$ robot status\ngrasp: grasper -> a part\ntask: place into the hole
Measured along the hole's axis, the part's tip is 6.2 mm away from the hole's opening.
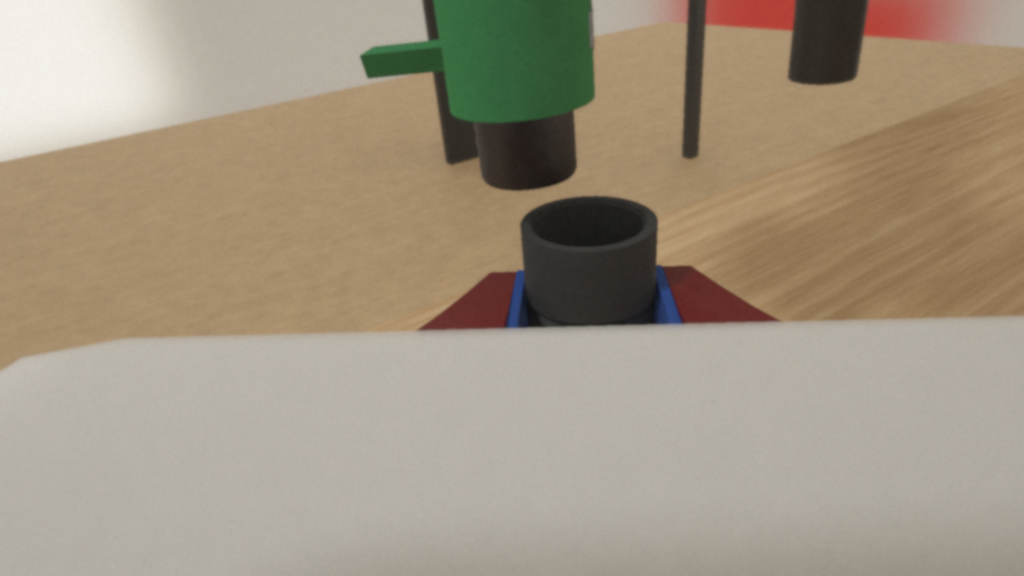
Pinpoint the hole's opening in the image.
(588, 221)
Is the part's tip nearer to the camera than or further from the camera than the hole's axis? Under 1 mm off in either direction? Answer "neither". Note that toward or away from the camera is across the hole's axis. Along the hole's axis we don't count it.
Further
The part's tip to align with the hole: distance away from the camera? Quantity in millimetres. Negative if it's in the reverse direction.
-3
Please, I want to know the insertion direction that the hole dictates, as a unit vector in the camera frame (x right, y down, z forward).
[0.08, 0.86, 0.50]
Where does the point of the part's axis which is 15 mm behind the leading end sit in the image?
(518, 59)
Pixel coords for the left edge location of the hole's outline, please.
(533, 224)
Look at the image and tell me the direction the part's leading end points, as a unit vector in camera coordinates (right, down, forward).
[0.11, 0.86, 0.49]
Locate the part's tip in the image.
(529, 173)
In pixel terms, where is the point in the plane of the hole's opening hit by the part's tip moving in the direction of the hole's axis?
(532, 215)
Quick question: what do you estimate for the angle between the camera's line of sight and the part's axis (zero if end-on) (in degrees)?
71 degrees
